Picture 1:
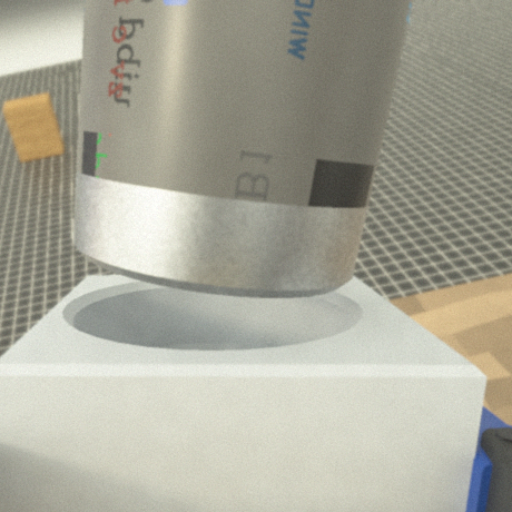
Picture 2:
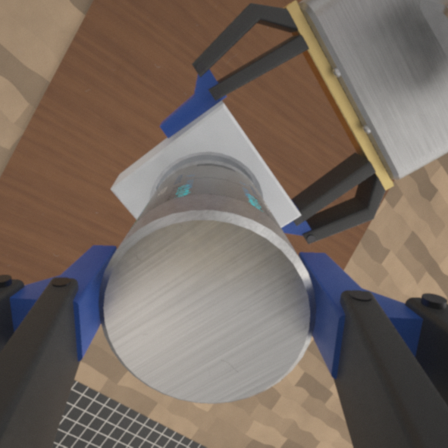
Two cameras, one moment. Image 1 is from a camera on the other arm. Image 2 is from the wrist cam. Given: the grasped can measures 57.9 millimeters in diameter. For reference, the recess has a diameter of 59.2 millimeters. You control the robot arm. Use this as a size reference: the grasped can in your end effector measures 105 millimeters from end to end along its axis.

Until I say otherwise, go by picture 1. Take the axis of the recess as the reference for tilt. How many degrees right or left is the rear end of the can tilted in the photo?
7° right.
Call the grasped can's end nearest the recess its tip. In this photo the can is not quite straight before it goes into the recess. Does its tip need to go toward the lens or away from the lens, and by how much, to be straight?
Toward the lens, 2°
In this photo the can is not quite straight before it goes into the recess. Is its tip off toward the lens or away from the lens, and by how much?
Away from the lens, 2°
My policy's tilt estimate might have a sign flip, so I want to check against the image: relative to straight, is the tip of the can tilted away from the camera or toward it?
The tip is tilted away from the camera.
